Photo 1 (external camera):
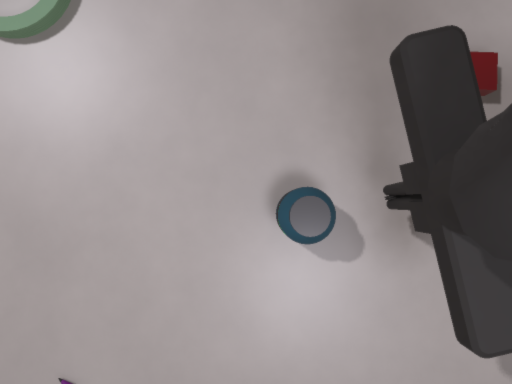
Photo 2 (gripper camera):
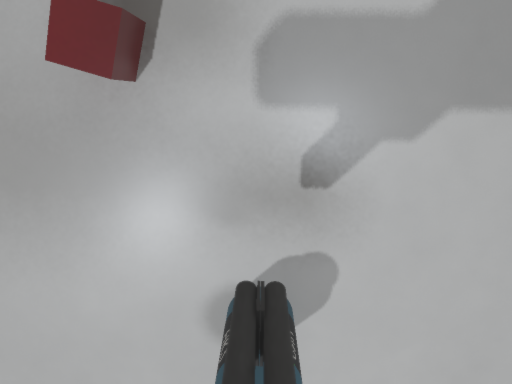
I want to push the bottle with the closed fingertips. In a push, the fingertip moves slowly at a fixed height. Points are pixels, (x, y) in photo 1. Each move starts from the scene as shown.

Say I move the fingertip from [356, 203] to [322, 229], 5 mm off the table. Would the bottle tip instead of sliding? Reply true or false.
false

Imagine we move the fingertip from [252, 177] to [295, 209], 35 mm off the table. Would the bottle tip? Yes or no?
No
